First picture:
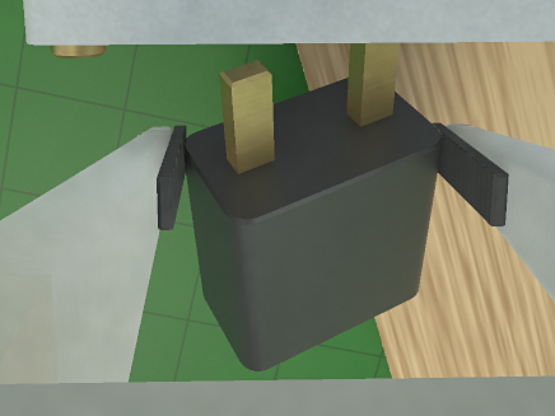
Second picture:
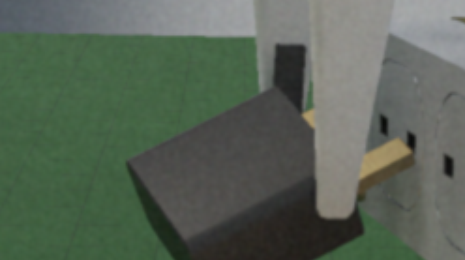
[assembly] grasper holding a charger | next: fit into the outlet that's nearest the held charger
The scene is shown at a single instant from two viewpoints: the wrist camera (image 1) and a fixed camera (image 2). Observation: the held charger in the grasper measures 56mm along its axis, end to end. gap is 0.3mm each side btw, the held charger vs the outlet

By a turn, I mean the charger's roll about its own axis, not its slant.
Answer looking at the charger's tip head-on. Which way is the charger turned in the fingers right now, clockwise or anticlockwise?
Anticlockwise
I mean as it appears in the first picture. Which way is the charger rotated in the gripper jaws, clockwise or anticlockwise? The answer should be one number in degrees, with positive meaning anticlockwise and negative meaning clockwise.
26
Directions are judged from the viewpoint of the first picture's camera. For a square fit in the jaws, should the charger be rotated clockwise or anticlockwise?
Clockwise
